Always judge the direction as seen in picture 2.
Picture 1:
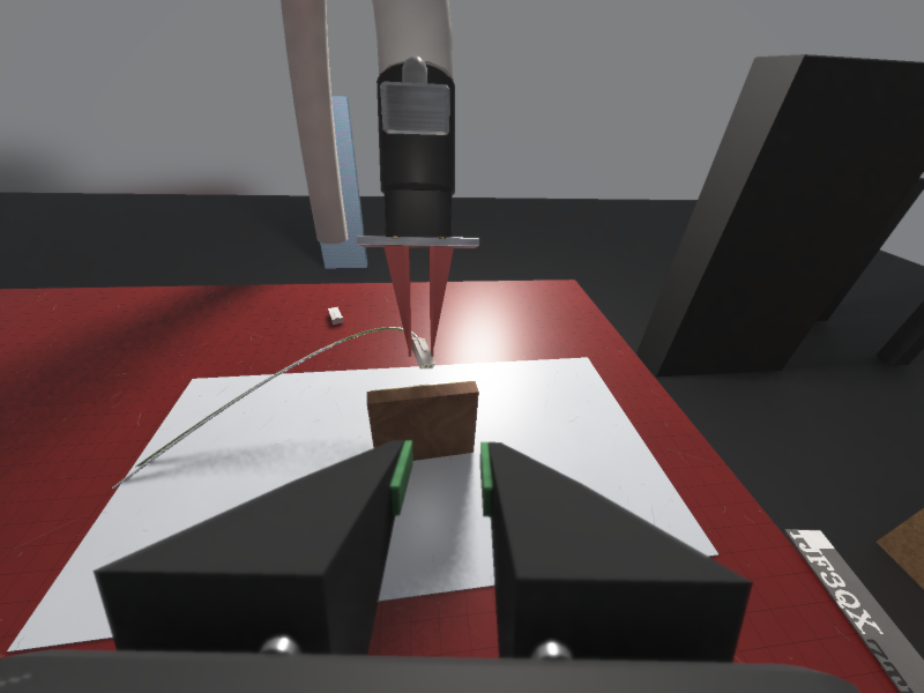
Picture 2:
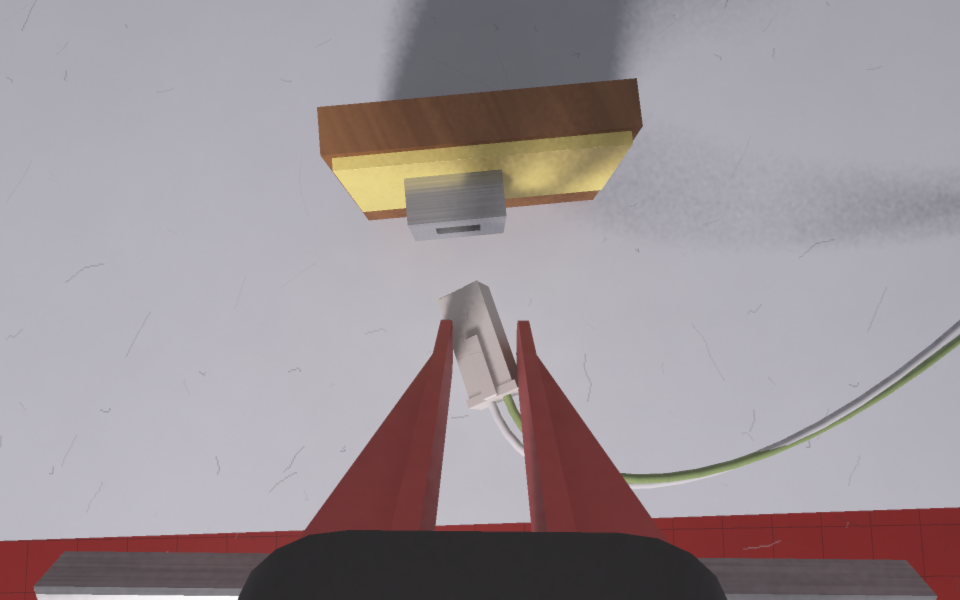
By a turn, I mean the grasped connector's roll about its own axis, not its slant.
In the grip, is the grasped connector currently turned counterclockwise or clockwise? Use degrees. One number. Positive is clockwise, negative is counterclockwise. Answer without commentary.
-26
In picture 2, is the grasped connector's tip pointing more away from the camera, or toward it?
away
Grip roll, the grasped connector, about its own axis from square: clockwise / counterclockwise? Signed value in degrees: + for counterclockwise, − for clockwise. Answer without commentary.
26
